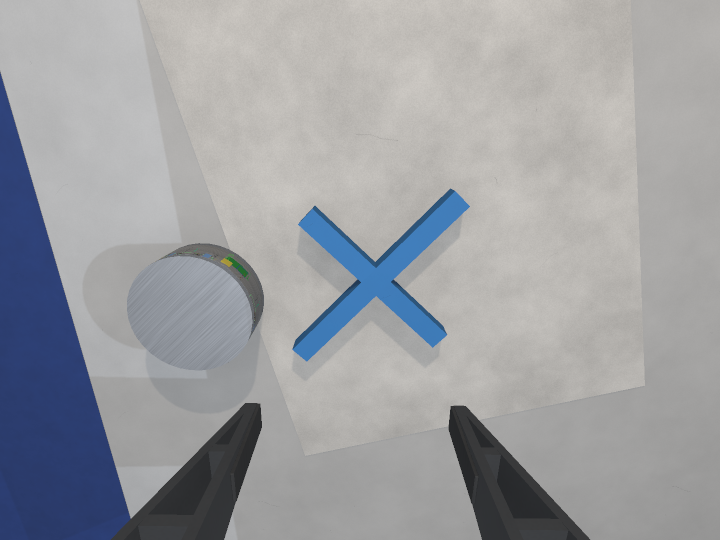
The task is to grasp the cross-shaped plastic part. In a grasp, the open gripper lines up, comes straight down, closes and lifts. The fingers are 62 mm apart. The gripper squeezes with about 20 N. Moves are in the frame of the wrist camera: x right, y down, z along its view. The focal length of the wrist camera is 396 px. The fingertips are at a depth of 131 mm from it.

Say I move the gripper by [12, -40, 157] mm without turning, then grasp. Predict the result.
It's held firmly, and lifts cleanly.

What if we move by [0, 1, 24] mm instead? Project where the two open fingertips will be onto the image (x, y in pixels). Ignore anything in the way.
[277, 395] and [435, 397]

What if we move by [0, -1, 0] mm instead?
[261, 412] and [449, 415]

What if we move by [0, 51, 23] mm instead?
[276, 525] and [436, 527]

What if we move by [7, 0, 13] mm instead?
[289, 401] and [460, 403]
